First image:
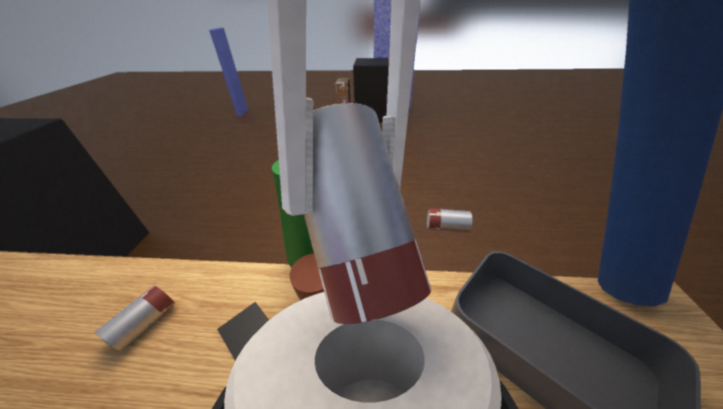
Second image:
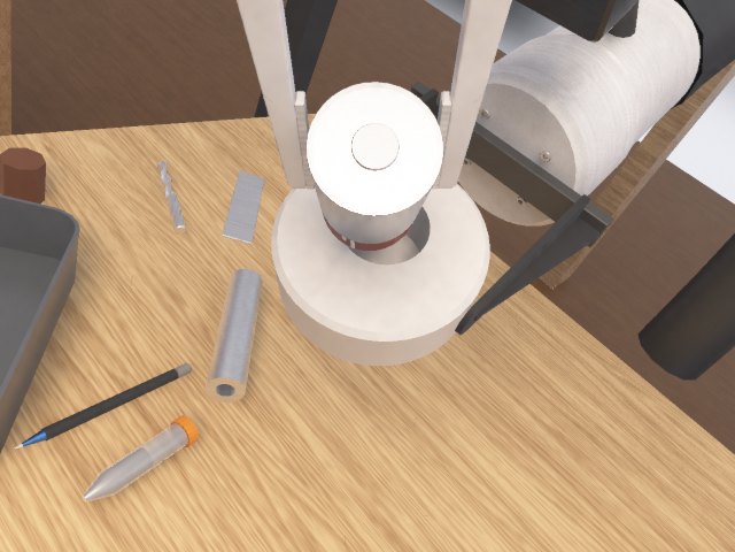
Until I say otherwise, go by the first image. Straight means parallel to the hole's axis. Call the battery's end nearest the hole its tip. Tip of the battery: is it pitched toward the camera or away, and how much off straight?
Toward, 17.4°
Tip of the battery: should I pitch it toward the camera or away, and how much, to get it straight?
Away, 17.4°
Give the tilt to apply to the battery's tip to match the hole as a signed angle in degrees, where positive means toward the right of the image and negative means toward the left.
-14.9°
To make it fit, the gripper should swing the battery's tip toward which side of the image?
Left
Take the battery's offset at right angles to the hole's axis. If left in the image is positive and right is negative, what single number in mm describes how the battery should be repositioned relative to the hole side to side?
+4.3 mm
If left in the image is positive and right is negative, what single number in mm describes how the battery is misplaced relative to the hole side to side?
-4.3 mm
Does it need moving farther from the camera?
No.
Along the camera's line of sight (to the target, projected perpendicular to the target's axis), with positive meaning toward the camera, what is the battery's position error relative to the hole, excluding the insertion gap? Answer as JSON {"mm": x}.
{"mm": -5.1}
